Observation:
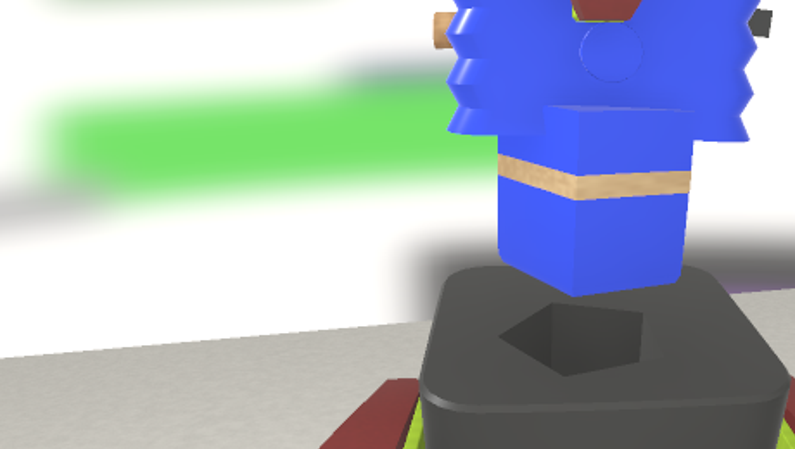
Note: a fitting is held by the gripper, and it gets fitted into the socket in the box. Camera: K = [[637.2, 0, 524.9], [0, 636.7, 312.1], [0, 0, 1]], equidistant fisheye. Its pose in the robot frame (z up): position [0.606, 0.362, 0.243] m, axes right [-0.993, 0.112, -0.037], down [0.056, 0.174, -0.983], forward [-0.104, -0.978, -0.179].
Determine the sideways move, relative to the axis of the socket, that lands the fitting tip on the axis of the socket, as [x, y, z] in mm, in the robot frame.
[-0.3, -4.6, 1.1]

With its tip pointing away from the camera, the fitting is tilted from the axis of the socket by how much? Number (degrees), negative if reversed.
1

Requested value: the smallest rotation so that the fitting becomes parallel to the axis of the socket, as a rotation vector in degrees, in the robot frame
[2, 1, 0]

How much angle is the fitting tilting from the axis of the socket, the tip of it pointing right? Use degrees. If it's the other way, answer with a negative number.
-1

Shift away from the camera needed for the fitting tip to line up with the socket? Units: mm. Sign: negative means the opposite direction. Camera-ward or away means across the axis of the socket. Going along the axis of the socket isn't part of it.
4.7

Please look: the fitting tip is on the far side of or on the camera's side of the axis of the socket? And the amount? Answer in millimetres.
camera's side, 4.7 mm

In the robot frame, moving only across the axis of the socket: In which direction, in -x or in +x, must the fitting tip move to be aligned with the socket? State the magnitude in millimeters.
-x, 0.3 mm

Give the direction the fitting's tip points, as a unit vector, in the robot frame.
[0.02, -0.27, -0.96]
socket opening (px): (584, 334)
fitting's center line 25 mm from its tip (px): (602, 43)
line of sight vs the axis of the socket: 64°
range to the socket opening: 8.3 cm
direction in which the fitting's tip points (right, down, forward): [-0.01, 0.90, 0.44]
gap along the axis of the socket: 11.8 mm
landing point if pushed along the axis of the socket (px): (589, 351)
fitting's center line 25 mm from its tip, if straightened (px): (596, 42)
